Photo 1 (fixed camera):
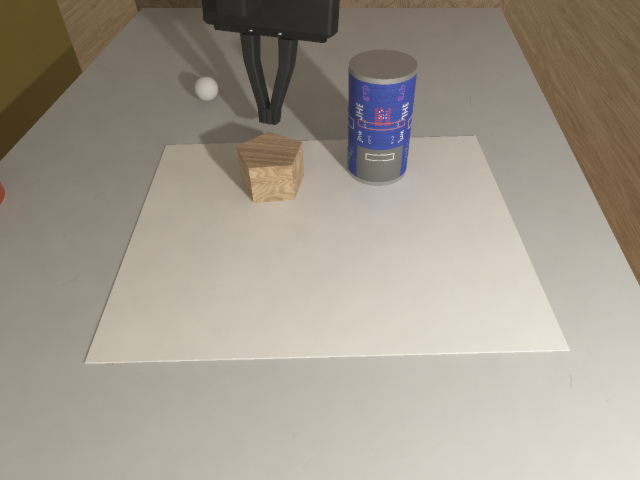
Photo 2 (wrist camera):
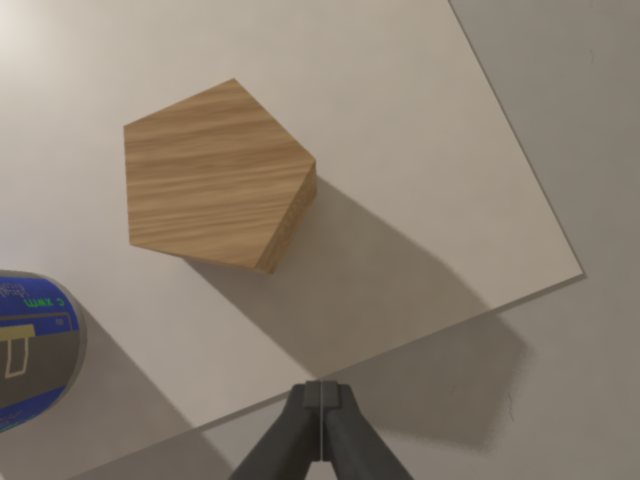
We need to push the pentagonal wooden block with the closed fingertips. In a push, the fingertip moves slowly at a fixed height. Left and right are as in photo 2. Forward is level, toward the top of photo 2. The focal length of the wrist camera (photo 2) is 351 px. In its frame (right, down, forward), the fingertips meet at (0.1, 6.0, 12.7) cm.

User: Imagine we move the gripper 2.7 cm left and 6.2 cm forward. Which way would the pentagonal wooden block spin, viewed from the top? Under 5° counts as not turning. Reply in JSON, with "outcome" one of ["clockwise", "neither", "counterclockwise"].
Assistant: {"outcome": "neither"}

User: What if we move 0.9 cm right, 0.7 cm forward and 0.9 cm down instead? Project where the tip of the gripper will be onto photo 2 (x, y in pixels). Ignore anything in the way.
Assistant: (344, 379)

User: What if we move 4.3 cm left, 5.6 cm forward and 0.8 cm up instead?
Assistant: (203, 249)
